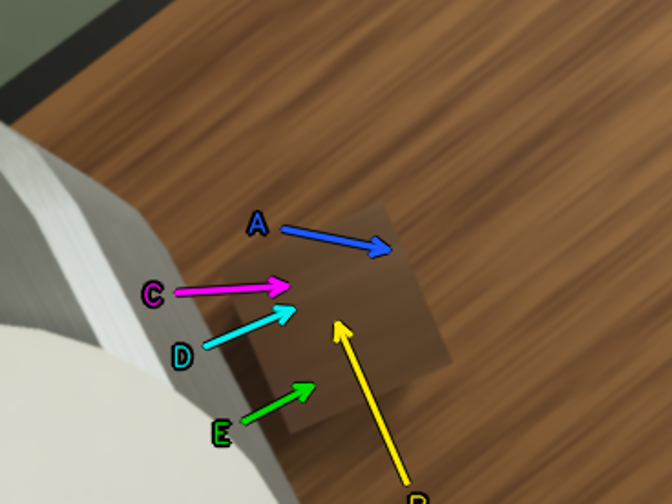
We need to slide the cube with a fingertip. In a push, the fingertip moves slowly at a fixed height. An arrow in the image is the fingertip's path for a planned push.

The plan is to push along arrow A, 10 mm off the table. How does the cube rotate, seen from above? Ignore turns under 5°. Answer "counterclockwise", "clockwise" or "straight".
clockwise
